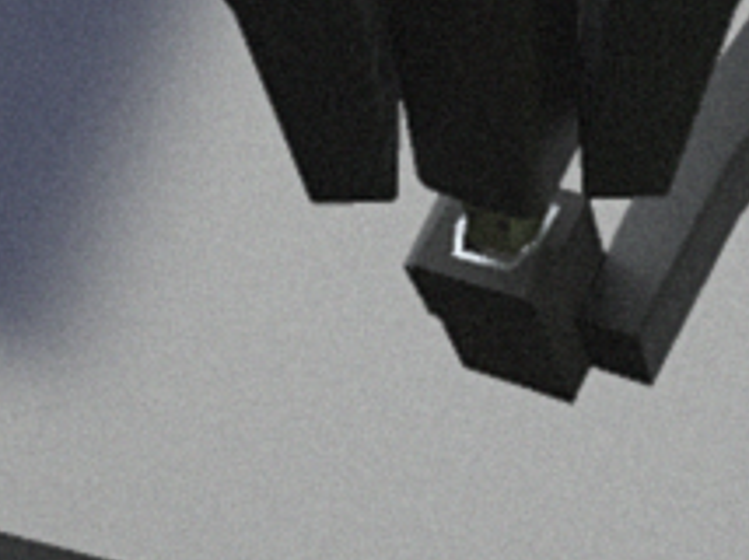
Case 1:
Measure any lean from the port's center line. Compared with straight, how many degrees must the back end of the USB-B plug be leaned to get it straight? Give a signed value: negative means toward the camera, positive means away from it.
+6°

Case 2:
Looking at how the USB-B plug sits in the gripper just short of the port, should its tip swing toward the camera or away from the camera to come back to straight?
Its tip should swing 6° toward the camera.

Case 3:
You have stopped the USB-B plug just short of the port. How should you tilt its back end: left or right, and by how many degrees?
Left, 8°

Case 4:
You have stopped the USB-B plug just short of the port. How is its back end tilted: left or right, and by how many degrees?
Right, 8°

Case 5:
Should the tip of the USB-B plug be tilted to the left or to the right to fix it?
The tip should be tilted to the right.

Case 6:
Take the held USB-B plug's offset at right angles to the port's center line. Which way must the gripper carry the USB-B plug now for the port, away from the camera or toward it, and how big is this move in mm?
Away from the camera, 1.7 mm.

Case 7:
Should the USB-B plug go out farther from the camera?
Yes

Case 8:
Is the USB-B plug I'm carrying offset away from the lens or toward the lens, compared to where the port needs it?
It's offset toward the lens.

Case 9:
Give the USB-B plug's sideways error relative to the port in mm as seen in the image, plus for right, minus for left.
+0.7 mm

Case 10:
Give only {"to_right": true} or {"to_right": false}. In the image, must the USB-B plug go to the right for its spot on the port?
{"to_right": false}

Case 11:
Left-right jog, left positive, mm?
0.7 mm
